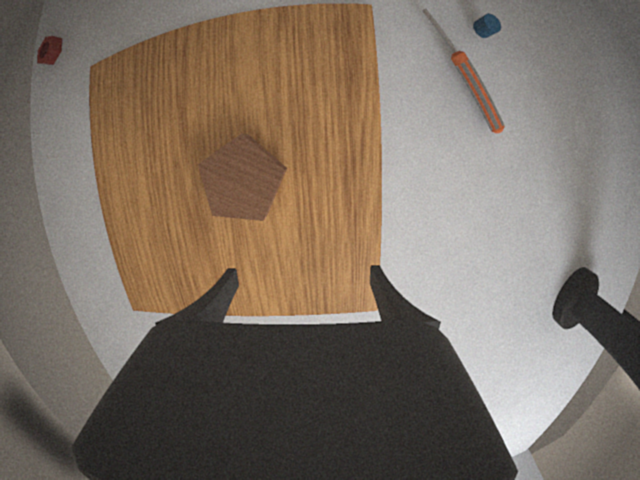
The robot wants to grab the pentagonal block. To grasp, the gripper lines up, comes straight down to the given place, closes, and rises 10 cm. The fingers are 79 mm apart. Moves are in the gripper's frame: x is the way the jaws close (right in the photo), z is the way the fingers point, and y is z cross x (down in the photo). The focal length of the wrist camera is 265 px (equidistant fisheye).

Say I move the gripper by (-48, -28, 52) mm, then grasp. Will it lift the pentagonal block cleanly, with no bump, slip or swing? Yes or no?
Yes

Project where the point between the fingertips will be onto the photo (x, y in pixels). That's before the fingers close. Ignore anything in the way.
(241, 211)
